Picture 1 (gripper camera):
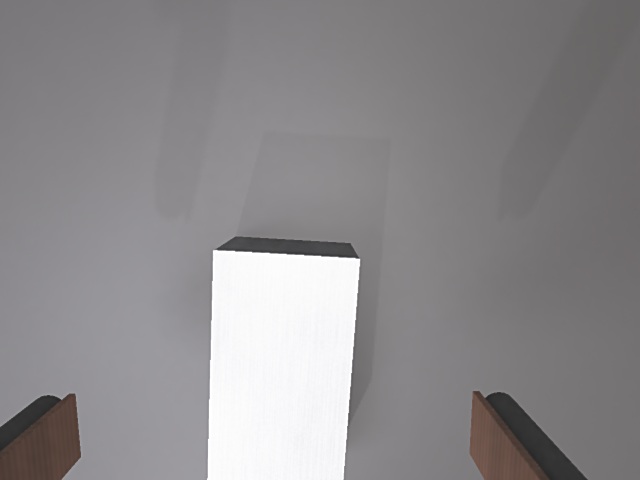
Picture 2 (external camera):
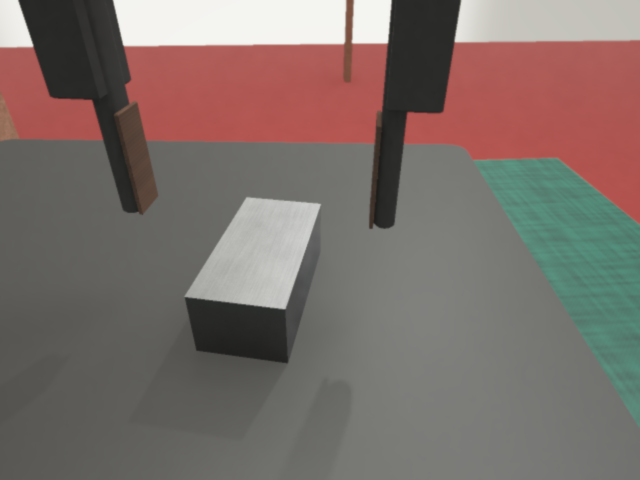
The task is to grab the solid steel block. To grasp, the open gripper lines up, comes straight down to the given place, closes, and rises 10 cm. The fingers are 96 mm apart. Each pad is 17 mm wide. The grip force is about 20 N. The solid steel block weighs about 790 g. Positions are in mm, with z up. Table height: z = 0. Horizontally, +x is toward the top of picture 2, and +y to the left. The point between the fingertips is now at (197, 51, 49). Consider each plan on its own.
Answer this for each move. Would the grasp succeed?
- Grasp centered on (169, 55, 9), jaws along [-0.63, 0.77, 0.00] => No.
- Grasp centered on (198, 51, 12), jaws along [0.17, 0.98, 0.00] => Yes.
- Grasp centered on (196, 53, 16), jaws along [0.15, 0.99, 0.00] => Yes.
